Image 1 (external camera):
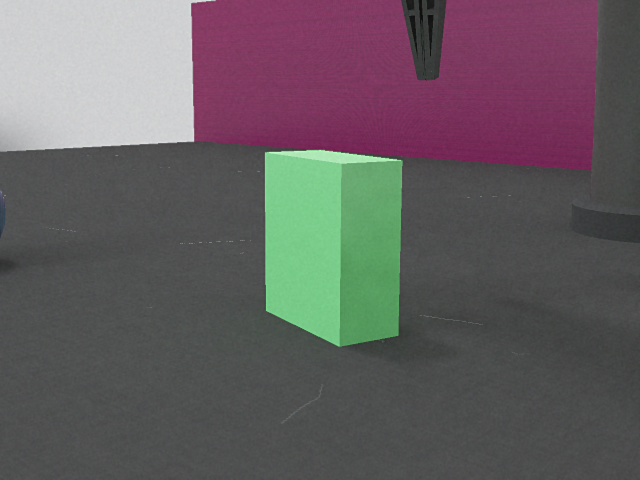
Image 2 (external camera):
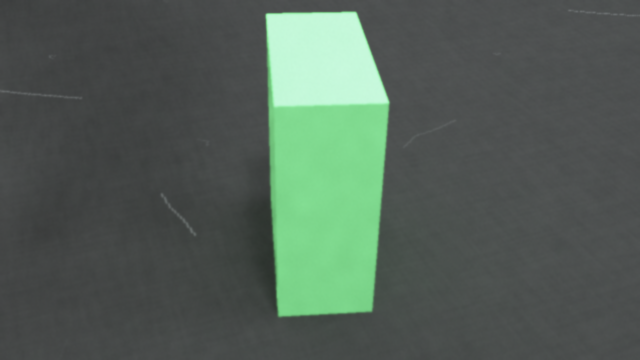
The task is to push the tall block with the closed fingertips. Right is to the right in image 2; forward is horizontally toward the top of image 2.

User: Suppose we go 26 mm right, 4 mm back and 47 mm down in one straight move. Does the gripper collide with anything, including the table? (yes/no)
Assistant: no
